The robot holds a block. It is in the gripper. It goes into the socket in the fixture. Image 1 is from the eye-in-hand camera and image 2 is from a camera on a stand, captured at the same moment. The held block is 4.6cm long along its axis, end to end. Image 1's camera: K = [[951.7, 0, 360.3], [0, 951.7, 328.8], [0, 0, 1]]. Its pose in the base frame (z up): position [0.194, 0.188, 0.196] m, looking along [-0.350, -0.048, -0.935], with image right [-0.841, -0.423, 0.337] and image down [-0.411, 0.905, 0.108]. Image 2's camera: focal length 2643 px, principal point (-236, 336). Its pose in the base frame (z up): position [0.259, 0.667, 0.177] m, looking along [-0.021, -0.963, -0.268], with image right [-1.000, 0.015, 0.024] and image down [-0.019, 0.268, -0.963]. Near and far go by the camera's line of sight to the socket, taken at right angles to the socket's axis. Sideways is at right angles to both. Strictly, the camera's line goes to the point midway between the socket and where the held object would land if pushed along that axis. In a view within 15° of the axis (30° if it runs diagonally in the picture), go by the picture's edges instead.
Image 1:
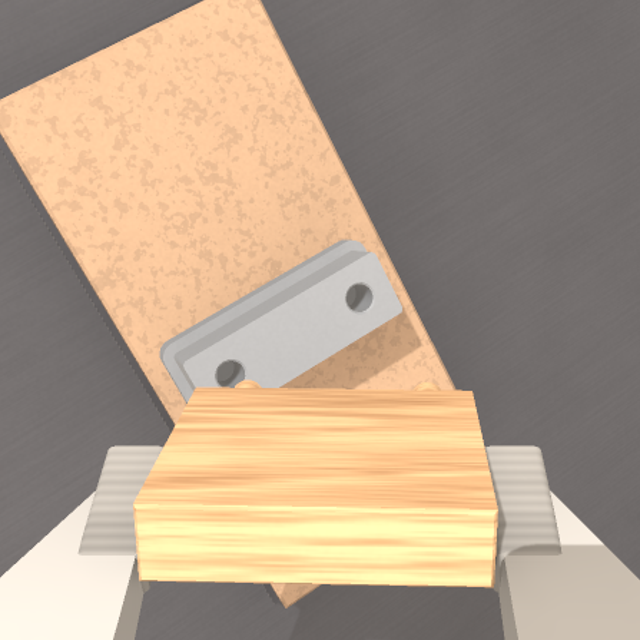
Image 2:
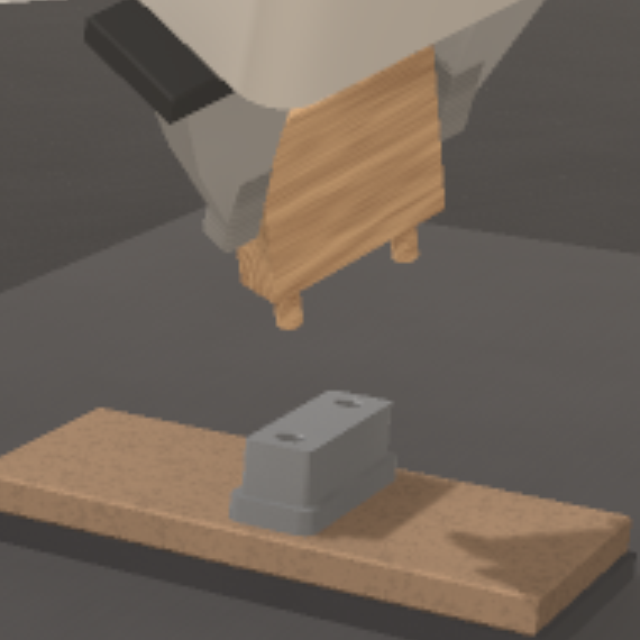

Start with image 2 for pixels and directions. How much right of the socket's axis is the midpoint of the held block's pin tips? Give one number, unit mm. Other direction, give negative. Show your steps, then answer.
Leading end at (348, 290), socket at (320, 419)
Gap along the axis ≈ 27.1 mm
Pushed straight in, it lands at (336, 429)
Its miss has a component of 16.5 px right
Scale that way ≈ 5.38 px/mm
Offset = 16.5 / 5.38 = 3.1 mm
Final answer: 3.1
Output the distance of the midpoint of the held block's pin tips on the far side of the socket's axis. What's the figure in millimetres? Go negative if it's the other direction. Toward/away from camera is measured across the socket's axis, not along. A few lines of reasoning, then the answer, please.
Image 2: leading end at (348, 290), socket at (320, 419)
Image 1: leading end at (337, 394), socket at (297, 336)
Let g be the gap along the axis, d the offset away from image 2's camera, and s the offset to the right in image 2
s ≈ 3.1 mm
In image 2 it looks 24.4 mm out along the axis: 0.96 g + 0.29 d = 24.4
In image 1 it looks 5.9 mm across the axis (down is positive): -0.96 d + 0.28 s = 5.9
Solving: g = 27.0 mm, d = -5.2 mm
Final answer: -5.2
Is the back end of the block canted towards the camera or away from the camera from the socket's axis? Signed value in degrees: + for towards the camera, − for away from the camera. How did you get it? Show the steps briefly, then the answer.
If it were straight, the block would be seen about 76° from end-on
It's seen about 54° from end-on
Its back end leans 76 - 54 = 22° towards the camera, so its leading end points away from the camera
Final answer: 22
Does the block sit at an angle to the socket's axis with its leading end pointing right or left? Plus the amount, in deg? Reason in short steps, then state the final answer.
Leading end at (348, 290)
30 mm back along its center line: (334, 156)
If it were straight, that would be at (362, 132)
The difference has a component of 24.8 px left
At about 5.63 px/mm, that's 24.8 / 5.63 = 4.4 mm
Its back end leans asin(4.4 / 30) = 8° that way, so its leading end points right
Final answer: 8 degrees right
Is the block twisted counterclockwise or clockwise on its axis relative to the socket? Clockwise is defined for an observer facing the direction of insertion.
clockwise
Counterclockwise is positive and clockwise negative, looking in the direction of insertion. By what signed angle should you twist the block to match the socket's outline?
+27°
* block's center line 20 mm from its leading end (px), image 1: (329, 448)
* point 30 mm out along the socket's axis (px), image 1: (350, 358)
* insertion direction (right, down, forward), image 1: [-0.34, -0.11, 0.94]
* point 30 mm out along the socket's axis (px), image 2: (333, 267)
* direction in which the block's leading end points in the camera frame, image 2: [0.21, 0.79, 0.57]
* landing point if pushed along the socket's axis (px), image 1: (291, 368)
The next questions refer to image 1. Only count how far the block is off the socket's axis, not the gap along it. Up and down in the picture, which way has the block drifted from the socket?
Down
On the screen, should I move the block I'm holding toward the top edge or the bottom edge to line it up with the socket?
top
